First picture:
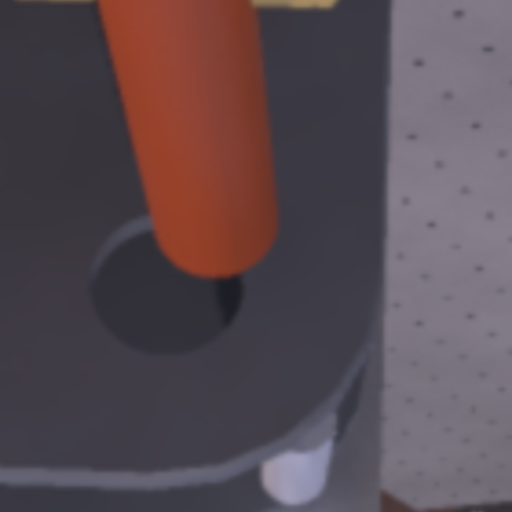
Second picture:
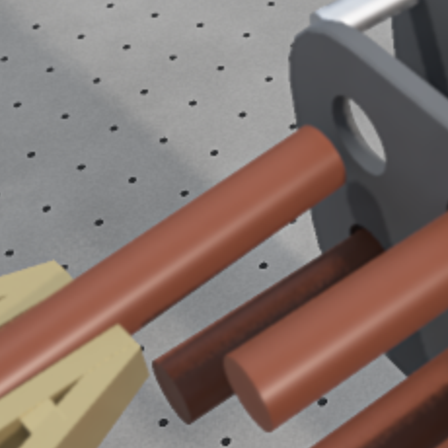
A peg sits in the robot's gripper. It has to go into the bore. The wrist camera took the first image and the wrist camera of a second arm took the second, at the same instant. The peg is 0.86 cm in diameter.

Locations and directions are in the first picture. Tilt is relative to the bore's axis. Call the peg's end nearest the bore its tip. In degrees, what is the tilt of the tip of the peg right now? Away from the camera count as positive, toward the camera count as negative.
-2°
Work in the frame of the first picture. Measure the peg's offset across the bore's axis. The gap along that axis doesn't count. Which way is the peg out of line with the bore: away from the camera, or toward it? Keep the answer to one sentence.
It is out of line away from the camera.
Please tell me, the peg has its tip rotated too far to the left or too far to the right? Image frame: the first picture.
Too far to the right.
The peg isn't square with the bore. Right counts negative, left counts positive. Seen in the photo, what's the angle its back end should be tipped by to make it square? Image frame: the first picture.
-4°
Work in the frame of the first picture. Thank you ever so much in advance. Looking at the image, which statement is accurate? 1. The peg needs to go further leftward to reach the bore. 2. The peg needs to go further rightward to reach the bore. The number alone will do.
1
